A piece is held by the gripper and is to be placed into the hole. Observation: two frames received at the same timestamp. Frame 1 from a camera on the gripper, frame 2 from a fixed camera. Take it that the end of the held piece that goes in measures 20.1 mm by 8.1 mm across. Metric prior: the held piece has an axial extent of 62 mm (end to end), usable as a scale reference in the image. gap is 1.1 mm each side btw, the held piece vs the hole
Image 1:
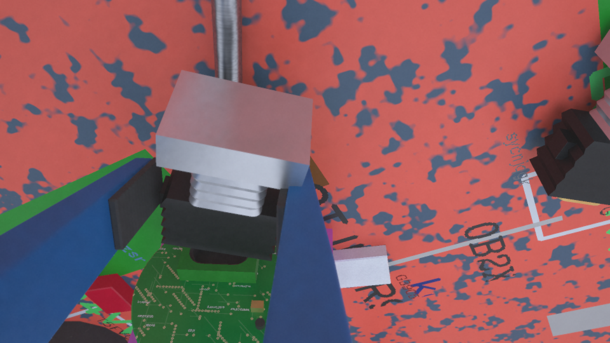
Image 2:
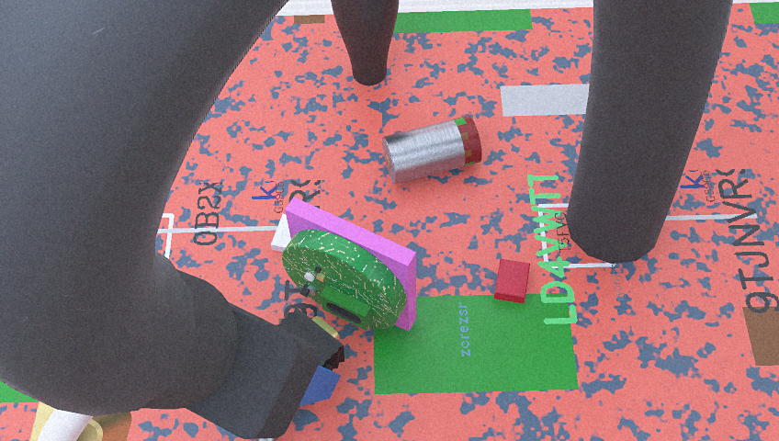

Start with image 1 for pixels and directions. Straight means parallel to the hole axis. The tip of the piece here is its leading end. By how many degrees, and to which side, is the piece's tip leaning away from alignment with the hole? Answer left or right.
10 degrees, left

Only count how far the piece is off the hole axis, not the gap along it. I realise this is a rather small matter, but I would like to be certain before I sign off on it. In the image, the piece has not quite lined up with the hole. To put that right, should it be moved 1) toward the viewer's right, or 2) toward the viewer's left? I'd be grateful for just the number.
2

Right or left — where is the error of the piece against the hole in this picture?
Right

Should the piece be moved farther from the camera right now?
Yes

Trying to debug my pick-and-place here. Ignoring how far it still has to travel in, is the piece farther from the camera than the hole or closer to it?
Closer

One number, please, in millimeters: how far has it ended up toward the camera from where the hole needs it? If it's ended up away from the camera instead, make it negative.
+4.9 mm

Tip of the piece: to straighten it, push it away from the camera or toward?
Toward
